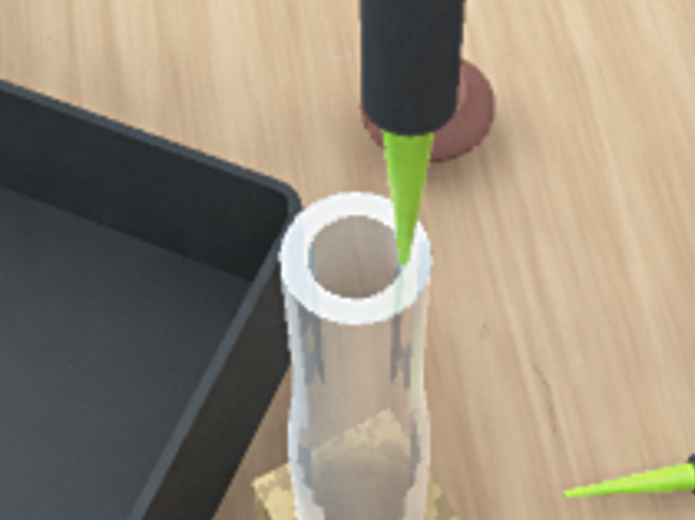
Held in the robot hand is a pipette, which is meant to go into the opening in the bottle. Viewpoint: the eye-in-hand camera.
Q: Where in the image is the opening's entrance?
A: (355,256)

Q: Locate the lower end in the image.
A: (404,261)

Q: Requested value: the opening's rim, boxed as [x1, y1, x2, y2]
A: [307, 215, 403, 298]

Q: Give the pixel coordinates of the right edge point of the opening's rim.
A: (404,257)

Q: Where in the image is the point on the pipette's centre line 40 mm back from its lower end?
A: (411,37)

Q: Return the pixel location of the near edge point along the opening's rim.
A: (354,299)

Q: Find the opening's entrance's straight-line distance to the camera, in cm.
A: 16.8 cm

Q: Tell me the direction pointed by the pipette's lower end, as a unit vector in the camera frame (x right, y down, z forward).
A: [0.00, 0.54, 0.84]

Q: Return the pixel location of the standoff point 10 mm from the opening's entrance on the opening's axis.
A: (354,214)

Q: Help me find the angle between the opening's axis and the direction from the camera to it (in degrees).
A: 29.7 deg

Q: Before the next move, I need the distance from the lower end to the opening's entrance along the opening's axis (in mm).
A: 1 mm

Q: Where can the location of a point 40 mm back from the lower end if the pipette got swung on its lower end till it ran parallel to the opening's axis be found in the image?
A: (413,57)

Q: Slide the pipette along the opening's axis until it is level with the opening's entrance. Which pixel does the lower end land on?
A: (404,266)

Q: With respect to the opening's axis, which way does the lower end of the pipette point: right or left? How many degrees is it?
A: Right, 0.3 deg

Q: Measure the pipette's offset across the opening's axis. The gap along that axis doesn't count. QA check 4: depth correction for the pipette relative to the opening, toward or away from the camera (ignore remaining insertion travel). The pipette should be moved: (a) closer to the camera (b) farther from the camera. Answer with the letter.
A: b

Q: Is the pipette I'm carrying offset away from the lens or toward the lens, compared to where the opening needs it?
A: It's offset toward the lens.

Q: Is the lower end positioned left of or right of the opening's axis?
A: Right

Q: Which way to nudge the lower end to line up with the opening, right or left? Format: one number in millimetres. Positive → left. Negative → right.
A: +6

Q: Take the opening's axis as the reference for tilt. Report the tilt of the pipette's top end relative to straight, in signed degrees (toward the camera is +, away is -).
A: -3.6°

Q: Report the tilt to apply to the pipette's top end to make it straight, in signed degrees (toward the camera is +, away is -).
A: +3.6°
